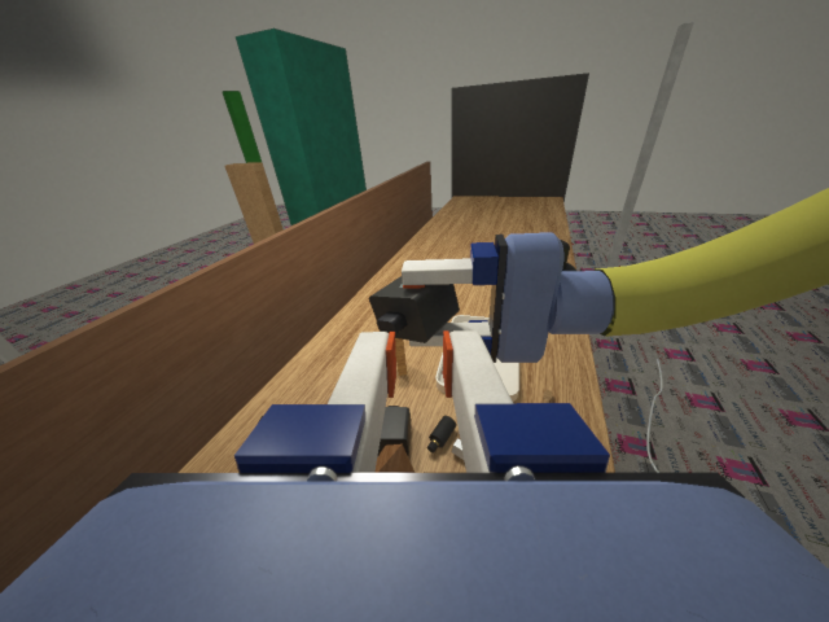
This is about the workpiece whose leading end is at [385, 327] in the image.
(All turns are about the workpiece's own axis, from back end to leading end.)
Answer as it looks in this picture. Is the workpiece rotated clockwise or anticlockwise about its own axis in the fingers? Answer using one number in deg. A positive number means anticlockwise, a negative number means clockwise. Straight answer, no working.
14

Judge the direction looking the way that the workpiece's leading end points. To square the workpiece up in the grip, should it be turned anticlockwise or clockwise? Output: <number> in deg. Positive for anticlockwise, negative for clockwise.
14

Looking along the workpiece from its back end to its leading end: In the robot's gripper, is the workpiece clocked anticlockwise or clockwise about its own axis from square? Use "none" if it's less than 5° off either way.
Clockwise

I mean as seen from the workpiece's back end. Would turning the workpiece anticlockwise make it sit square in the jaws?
Yes
